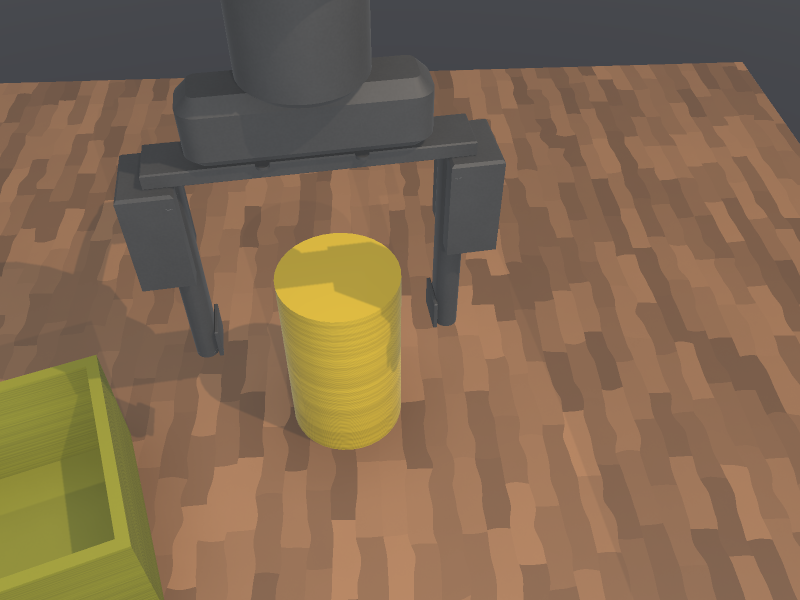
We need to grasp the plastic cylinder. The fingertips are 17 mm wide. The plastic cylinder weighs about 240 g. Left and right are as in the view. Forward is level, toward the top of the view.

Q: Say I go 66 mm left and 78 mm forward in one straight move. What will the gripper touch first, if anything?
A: The plastic cylinder
